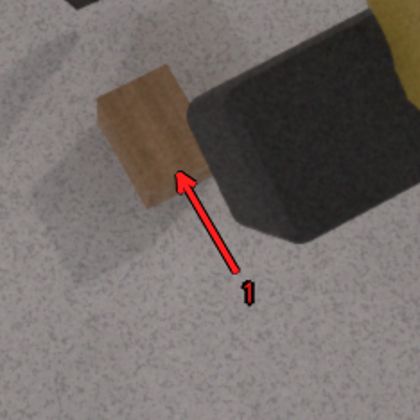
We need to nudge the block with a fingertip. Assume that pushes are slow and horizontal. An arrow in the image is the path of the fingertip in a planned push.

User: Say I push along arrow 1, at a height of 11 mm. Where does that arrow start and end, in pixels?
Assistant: From (235, 271) to (179, 175)

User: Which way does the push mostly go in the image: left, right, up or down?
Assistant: up

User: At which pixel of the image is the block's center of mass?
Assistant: (156, 138)

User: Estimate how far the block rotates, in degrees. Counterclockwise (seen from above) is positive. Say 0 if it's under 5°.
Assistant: 0
